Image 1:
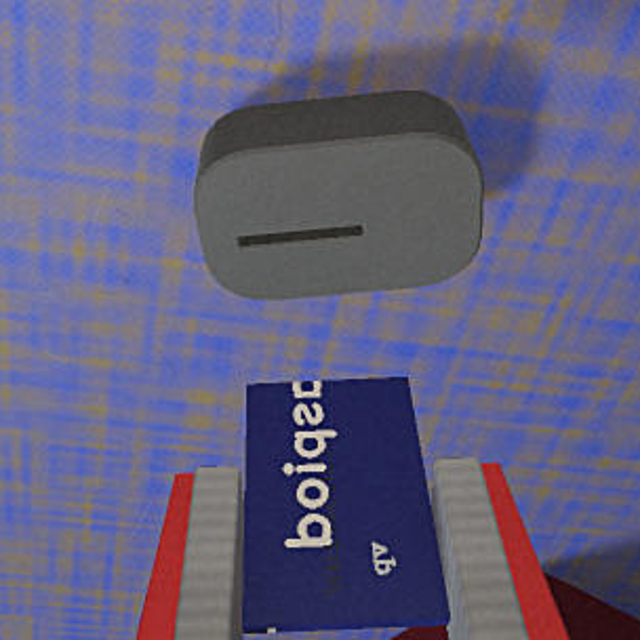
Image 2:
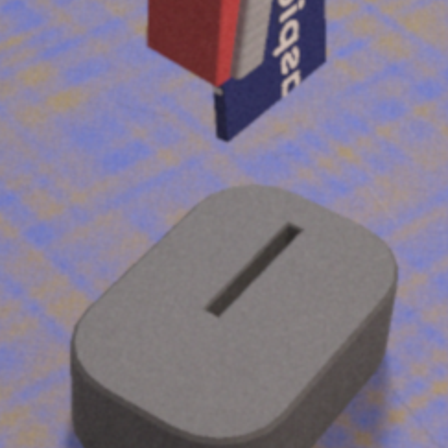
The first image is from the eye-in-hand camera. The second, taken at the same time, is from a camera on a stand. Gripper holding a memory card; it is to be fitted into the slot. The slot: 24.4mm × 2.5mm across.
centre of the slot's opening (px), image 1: (301, 237)
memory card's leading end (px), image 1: (327, 383)
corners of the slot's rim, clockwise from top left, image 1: (239, 238), (363, 226), (363, 236), (240, 247)
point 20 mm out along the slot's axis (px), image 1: (304, 309)
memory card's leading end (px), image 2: (272, 99)
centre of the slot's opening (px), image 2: (254, 268)
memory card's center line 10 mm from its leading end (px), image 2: (270, 42)
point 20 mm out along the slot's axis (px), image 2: (262, 176)
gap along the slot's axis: 38.3 mm
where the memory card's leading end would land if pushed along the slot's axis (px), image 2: (256, 284)
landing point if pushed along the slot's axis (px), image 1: (315, 226)

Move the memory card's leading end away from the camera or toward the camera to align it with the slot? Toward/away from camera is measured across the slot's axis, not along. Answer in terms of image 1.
away

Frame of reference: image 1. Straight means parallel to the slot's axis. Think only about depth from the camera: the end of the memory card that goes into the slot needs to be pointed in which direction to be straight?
Away from the camera

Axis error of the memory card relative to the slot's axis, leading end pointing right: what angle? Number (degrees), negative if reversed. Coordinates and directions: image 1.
0

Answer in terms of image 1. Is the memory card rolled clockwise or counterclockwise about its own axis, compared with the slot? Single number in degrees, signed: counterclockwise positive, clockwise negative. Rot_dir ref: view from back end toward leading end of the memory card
-4

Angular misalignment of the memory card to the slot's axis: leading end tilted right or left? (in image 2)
right

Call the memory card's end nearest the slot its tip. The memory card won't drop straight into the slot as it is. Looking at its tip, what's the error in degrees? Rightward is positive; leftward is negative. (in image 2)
+6°

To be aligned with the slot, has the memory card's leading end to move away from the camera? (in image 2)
yes
